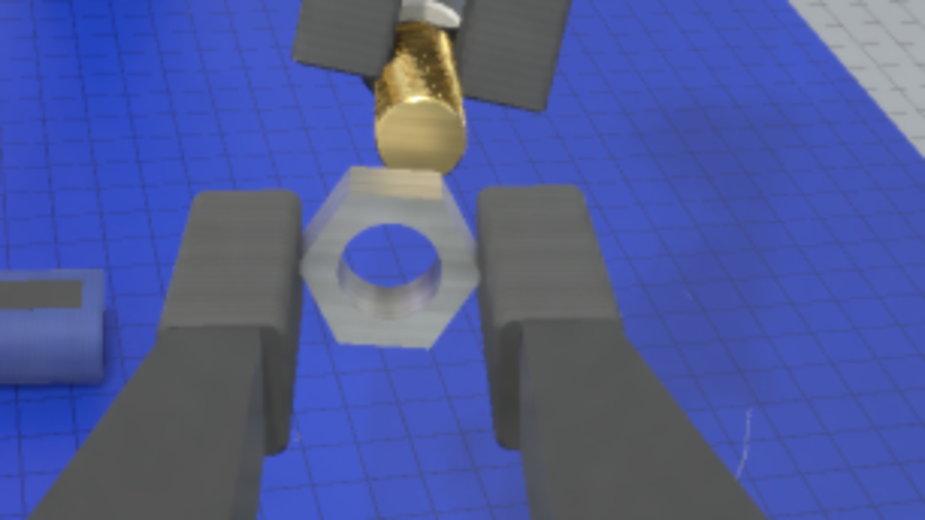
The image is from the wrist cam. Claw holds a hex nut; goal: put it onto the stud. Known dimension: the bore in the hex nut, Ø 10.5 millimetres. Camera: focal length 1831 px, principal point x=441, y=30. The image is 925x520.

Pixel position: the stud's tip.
x=421, y=141
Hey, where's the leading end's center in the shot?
x=389, y=240
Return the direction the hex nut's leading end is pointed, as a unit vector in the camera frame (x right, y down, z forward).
[-0.03, -0.26, 0.96]
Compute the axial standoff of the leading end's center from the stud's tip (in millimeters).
3 mm
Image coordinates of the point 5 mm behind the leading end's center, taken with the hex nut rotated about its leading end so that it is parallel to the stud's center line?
x=389, y=258
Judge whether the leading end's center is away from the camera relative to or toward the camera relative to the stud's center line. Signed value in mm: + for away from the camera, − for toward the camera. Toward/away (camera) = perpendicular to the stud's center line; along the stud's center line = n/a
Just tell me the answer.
10
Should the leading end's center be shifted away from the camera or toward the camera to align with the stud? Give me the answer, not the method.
Toward
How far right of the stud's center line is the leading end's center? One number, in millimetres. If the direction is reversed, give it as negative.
-4
